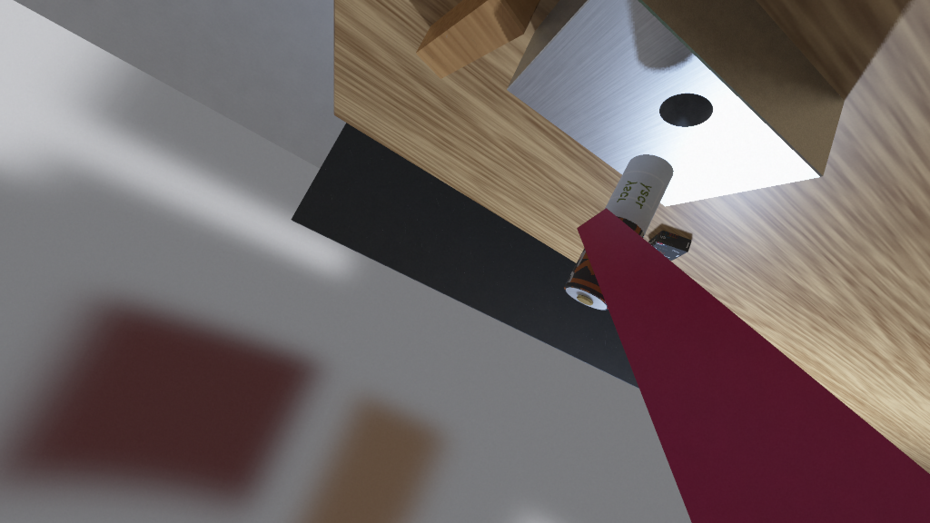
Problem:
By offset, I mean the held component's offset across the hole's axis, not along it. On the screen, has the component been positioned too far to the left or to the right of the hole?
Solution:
It has been positioned too far to the left.
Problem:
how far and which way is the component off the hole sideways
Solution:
4.6 mm left
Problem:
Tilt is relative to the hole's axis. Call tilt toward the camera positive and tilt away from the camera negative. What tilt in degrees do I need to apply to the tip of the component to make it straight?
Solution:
+5°
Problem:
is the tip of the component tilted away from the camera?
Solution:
yes
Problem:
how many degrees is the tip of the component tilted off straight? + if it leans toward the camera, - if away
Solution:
-5°
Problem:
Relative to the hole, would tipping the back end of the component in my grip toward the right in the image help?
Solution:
Yes
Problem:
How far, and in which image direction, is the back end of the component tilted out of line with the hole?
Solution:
4° to the left
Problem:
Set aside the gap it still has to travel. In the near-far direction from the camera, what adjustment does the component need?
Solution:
Move it nearer the camera.
